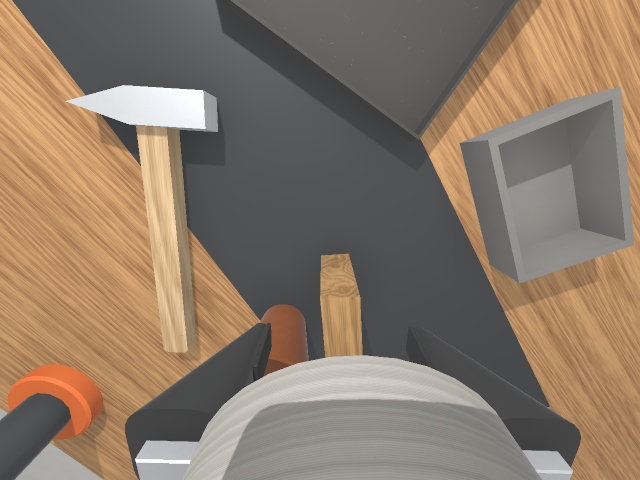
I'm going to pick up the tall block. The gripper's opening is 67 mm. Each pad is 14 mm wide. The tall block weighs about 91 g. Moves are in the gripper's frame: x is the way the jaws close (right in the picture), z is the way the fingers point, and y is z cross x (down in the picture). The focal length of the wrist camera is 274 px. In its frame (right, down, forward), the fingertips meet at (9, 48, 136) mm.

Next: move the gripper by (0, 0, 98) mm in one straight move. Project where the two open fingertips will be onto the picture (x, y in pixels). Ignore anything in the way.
(292, 262) and (372, 263)

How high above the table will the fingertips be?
37 mm

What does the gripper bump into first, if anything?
Nothing
